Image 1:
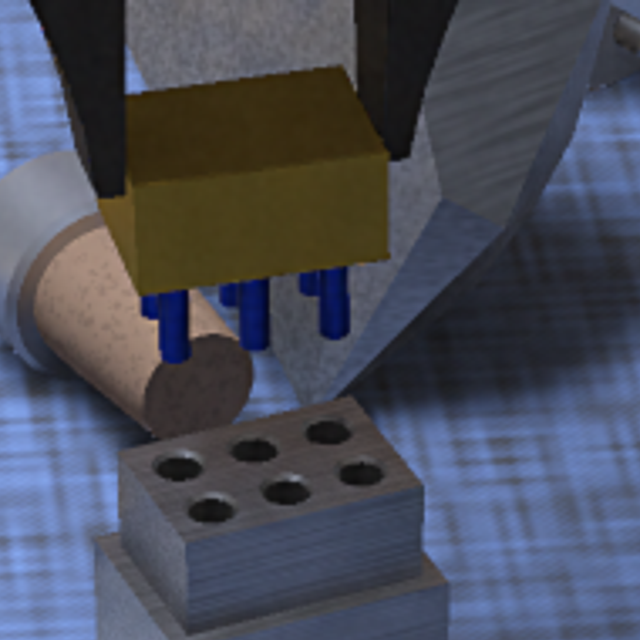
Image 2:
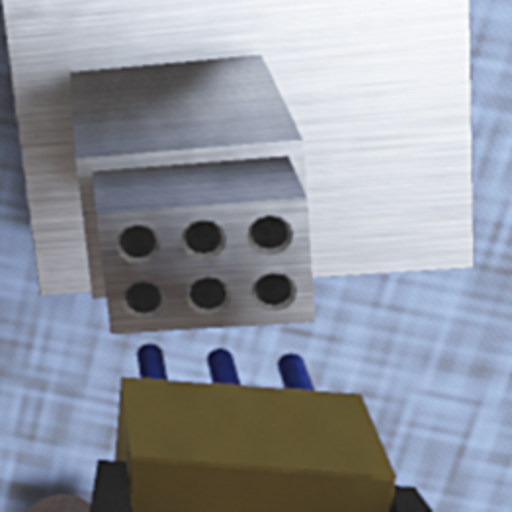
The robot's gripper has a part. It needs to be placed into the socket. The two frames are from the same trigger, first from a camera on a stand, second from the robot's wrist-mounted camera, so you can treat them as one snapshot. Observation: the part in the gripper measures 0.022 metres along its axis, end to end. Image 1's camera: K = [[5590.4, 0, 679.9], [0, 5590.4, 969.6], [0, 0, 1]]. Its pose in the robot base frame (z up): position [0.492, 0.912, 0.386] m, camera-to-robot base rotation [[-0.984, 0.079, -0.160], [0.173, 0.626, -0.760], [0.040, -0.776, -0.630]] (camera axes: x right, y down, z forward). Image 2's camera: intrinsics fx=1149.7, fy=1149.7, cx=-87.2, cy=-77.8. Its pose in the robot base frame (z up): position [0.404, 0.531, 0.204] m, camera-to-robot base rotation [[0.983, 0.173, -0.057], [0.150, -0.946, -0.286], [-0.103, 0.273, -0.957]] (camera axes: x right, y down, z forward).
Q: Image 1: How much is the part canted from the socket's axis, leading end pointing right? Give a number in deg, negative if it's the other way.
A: 1
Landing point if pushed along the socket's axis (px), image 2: (202, 326)
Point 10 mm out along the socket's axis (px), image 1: (269, 383)
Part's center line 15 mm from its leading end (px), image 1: (241, 190)
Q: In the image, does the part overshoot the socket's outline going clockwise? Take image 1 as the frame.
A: Yes.
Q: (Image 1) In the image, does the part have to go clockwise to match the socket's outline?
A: No.
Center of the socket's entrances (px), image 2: (206, 268)
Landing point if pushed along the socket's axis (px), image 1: (246, 422)
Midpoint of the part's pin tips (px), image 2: (216, 388)
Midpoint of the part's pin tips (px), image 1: (244, 321)
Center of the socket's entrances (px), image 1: (270, 468)
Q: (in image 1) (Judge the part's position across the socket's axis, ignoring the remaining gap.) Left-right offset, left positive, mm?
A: 2.3 mm
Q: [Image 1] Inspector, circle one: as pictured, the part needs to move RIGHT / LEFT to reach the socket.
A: Right
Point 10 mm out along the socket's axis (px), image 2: (218, 316)
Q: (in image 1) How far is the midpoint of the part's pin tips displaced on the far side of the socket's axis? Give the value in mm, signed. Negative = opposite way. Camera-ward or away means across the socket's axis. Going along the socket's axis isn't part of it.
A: 8.1
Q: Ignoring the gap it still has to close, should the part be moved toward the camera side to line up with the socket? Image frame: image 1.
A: Yes
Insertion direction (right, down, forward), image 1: [-0.04, 0.78, 0.63]
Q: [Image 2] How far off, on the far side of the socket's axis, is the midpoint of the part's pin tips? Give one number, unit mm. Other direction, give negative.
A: 8.2
